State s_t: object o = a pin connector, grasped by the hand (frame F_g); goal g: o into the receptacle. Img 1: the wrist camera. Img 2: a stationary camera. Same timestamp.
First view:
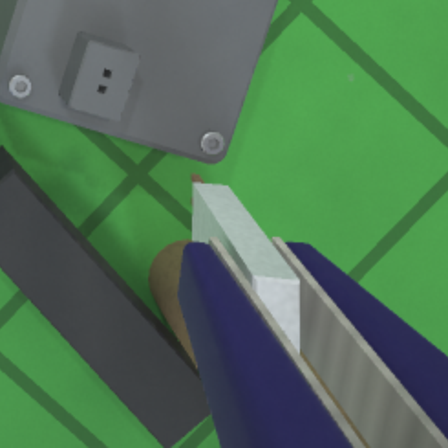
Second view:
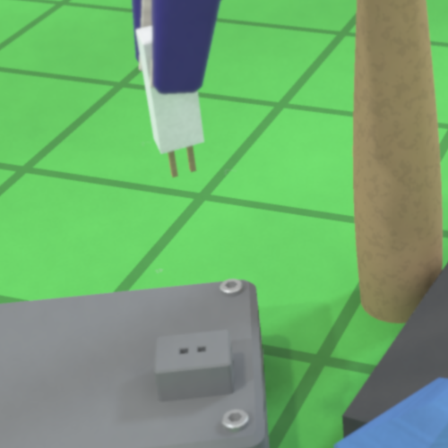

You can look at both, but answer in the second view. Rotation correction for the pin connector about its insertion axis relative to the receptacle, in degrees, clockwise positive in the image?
+16.7
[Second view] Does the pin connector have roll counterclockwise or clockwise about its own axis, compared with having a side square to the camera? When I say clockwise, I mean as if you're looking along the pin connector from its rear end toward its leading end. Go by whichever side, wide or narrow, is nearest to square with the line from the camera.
Counterclockwise
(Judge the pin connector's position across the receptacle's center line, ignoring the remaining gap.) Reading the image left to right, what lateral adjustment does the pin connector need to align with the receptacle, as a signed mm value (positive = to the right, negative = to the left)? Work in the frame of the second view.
-2.9 mm
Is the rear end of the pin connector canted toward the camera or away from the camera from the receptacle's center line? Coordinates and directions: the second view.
Toward
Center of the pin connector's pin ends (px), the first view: (194, 189)
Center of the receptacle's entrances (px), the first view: (105, 81)
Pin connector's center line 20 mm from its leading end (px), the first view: (238, 257)
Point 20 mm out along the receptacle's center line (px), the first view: (144, 117)
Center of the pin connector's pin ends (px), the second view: (183, 172)
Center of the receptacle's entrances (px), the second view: (192, 349)
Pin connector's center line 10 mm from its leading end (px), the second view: (177, 131)
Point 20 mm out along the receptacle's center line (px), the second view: (181, 268)
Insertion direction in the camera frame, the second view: [0.02, 0.87, 0.50]
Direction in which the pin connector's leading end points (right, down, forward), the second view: [-0.01, 0.74, 0.67]
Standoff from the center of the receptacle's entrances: 41.3 mm
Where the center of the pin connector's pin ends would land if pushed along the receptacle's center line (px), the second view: (207, 348)
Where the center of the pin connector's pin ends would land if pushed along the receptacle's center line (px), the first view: (99, 94)
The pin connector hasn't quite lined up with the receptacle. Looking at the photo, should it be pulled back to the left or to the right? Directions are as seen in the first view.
It should be pulled back to the right.
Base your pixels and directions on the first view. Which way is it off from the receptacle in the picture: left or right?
Left
